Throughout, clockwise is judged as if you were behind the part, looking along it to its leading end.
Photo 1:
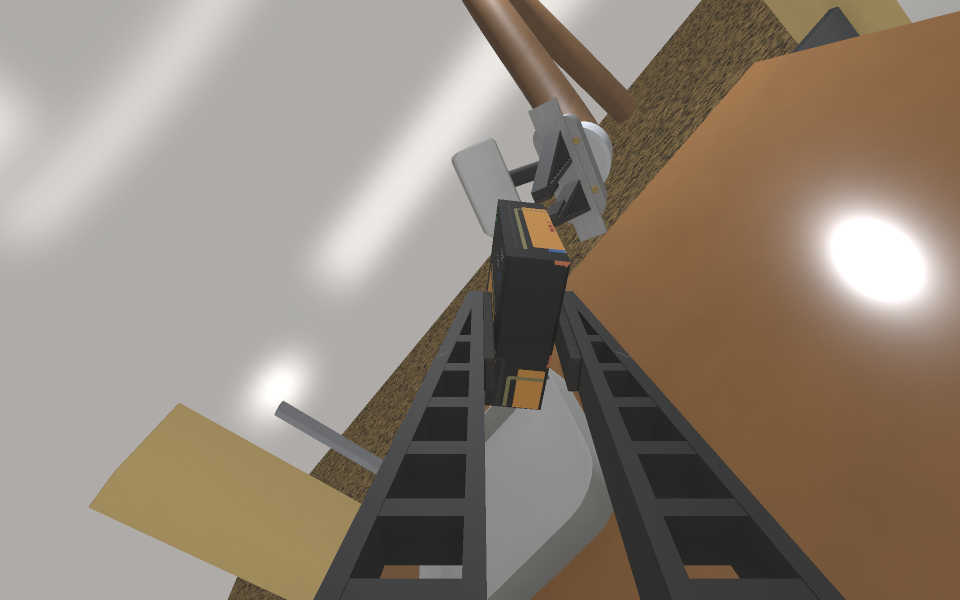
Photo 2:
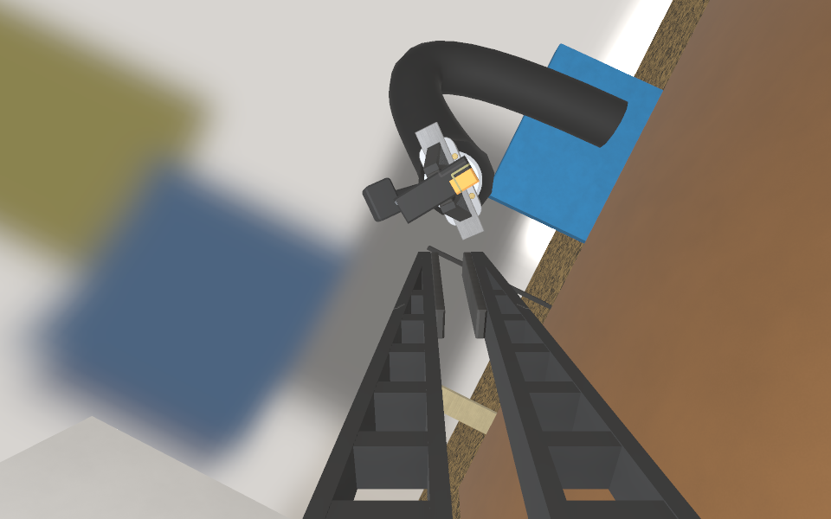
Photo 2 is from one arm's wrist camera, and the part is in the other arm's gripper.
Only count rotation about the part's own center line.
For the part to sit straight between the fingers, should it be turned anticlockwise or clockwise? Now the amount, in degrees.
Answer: Anticlockwise, 6 deg
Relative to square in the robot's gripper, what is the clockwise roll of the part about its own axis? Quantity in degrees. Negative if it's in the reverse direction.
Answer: 6
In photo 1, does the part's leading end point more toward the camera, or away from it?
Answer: Away
